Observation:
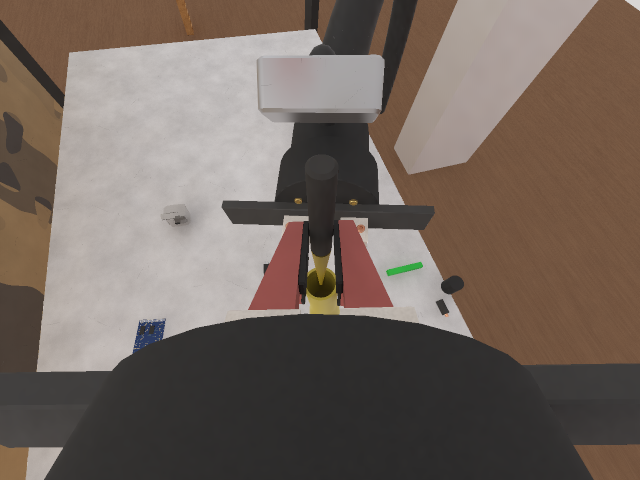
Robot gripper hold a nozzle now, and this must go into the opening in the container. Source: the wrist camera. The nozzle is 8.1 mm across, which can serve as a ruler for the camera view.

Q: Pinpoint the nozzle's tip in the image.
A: (320, 283)
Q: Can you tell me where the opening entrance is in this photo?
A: (320, 283)
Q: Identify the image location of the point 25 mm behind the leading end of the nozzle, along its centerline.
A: (321, 265)
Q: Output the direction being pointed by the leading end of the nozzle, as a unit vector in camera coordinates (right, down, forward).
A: [0.00, 0.46, 0.89]
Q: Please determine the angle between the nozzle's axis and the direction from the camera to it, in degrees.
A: 18.4
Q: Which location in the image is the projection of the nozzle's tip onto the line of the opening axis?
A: (320, 283)
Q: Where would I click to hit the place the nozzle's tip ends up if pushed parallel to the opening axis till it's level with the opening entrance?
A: (320, 283)
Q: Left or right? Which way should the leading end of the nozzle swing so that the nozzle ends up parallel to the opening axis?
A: Right
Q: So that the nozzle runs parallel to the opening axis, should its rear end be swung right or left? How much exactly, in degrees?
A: 2.7 degrees left
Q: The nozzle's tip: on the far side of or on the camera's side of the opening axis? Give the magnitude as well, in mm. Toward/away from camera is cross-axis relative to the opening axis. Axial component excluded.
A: 0.3 mm to the camera's side
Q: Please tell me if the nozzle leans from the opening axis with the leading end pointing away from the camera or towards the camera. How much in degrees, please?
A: 2.0 degrees towards
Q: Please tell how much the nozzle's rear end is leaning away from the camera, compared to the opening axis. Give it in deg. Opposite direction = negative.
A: 2.0
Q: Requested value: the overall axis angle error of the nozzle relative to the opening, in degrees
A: 3.3
